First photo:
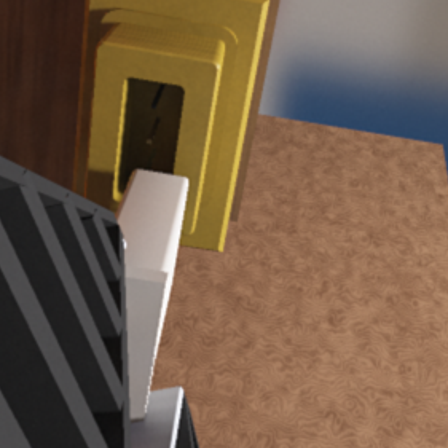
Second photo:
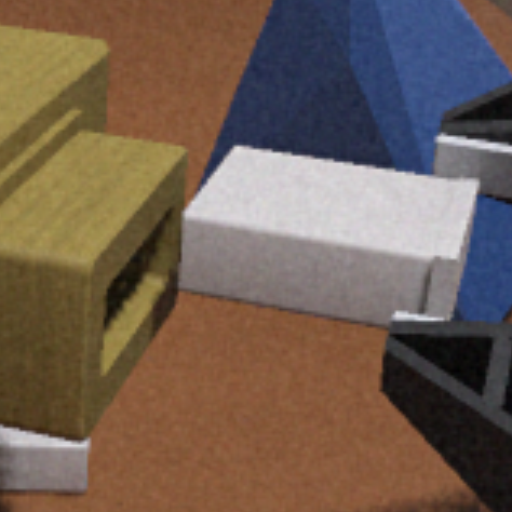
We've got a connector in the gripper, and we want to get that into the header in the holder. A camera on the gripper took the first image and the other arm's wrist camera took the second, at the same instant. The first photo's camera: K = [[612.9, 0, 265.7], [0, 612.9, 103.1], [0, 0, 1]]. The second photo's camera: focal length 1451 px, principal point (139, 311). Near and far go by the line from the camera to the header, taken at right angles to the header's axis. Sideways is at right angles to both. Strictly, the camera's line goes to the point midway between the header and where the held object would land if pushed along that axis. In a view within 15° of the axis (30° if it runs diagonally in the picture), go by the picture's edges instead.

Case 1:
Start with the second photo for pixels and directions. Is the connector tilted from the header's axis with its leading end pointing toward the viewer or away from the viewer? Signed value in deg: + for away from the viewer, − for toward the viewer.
0
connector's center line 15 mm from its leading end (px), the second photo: (354, 240)
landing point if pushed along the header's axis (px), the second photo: (179, 210)
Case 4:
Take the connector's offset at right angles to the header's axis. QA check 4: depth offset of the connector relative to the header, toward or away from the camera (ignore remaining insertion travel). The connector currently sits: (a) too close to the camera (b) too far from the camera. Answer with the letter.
b
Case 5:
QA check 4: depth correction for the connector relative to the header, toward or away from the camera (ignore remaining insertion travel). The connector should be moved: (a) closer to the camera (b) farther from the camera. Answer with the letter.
a
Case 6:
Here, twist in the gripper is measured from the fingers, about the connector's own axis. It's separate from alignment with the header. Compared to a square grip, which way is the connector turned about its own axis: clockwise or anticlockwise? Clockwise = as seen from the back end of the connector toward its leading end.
clockwise
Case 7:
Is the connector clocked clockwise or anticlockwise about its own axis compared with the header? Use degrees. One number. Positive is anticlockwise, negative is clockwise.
-1
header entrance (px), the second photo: (139, 286)
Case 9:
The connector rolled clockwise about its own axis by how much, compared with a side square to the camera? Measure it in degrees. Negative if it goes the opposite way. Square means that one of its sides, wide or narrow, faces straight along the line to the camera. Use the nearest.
-22
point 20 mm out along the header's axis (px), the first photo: (118, 218)
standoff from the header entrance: 2.9 mm
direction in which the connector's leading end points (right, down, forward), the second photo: [-0.95, -0.18, 0.24]
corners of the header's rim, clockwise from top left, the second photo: (174, 202), (168, 284), (101, 380), (105, 289)
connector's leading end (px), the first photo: (153, 229)
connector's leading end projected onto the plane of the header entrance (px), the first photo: (156, 219)
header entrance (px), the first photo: (147, 145)
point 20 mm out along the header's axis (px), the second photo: (349, 325)
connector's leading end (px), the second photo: (206, 215)
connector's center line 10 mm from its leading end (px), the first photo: (141, 270)
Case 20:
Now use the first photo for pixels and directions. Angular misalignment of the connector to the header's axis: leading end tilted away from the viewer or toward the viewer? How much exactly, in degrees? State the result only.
0°
